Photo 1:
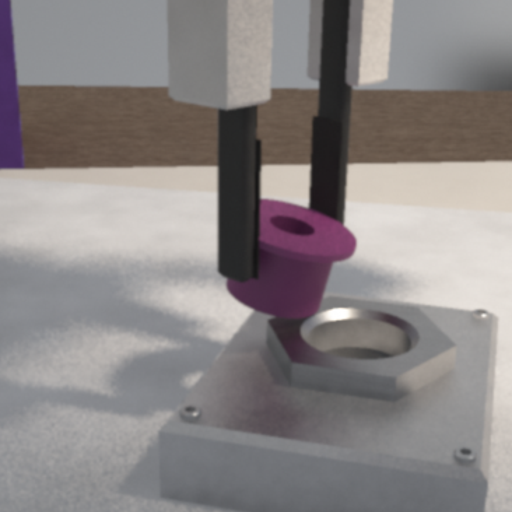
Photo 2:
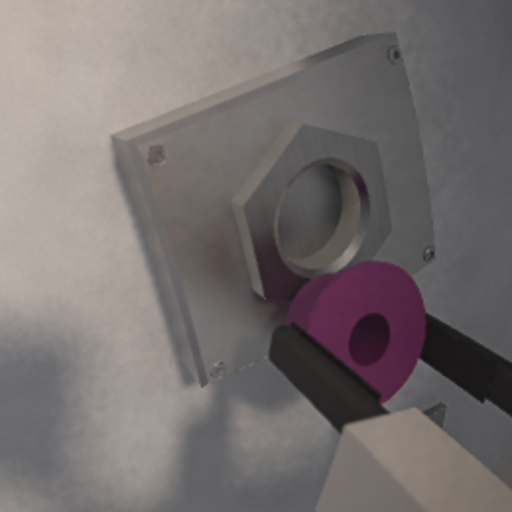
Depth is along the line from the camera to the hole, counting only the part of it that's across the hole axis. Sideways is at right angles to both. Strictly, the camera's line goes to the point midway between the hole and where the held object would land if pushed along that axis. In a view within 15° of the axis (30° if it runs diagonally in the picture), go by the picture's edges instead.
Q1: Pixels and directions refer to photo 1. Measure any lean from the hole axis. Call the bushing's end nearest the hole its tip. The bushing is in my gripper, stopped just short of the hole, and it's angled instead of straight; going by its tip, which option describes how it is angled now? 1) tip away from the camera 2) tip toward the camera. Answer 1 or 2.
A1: 1

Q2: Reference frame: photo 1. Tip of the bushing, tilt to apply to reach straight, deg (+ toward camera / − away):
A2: 2°

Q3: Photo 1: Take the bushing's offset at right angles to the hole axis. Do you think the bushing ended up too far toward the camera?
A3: No

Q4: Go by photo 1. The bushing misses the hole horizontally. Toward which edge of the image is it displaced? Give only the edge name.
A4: left

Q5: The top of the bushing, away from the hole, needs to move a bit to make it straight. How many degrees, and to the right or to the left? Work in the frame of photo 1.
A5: 13° to the left

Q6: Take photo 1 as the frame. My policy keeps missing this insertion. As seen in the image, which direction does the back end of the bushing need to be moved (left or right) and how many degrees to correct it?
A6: Left, 13 degrees

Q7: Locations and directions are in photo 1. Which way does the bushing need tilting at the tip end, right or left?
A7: Right
